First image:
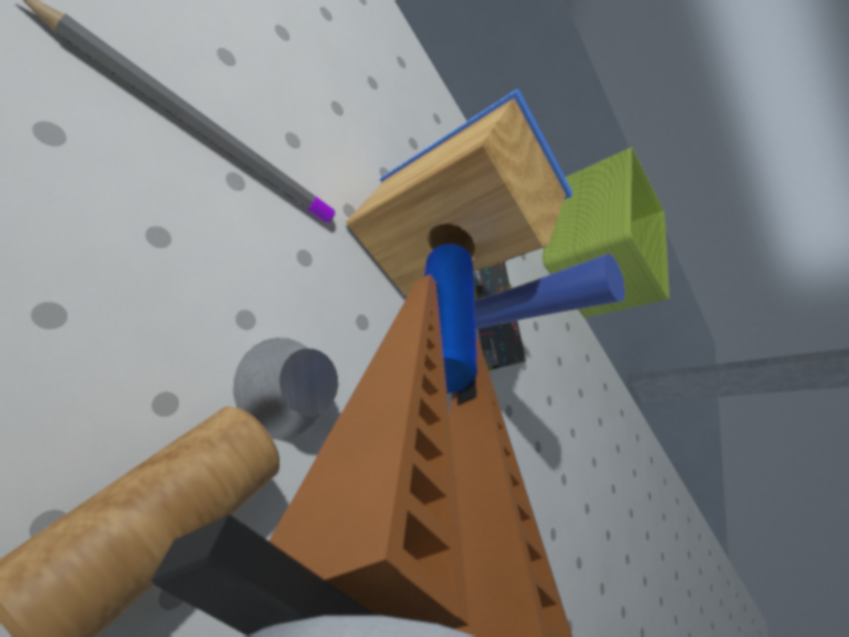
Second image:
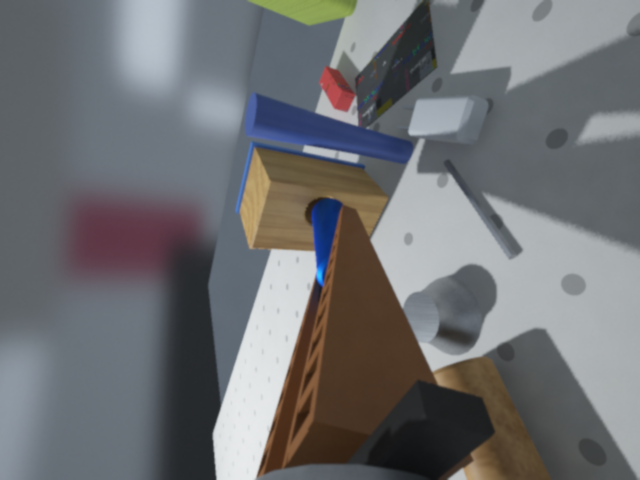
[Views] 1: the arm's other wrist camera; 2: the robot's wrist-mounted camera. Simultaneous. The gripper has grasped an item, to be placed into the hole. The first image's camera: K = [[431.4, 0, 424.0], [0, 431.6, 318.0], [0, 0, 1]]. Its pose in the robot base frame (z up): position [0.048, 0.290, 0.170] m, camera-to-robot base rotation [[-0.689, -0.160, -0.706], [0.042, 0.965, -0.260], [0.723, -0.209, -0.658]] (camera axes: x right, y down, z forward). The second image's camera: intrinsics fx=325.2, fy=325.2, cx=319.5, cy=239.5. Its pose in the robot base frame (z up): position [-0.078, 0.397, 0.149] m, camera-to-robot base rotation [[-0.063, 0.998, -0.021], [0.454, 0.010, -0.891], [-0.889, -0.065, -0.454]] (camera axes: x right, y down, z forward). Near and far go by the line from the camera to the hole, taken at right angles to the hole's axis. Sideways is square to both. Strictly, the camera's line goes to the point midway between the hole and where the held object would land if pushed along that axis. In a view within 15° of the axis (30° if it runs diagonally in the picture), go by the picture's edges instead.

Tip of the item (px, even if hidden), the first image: (449, 262)
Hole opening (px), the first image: (451, 246)
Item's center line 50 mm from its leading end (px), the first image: (446, 333)
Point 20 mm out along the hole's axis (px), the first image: (435, 271)
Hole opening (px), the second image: (321, 212)
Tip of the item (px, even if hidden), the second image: (328, 213)
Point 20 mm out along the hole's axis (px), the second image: (332, 229)
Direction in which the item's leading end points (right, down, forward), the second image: [-0.06, -0.47, 0.88]
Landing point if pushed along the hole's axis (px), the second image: (325, 207)
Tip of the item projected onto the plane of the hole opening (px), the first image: (454, 253)

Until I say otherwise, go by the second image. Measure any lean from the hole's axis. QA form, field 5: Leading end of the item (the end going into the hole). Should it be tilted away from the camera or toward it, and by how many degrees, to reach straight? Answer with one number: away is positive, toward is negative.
-18.1°

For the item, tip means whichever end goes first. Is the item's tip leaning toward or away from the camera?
It's leaning away from the camera.

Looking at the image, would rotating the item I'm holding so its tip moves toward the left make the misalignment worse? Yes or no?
No

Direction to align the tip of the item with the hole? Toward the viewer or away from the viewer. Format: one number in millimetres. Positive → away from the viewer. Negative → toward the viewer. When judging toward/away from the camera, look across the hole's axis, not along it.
2.4

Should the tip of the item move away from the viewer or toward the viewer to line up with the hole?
Away

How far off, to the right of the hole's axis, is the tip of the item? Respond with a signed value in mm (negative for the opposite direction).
3.8

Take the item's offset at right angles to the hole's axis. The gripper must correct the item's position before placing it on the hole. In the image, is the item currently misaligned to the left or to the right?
To the right
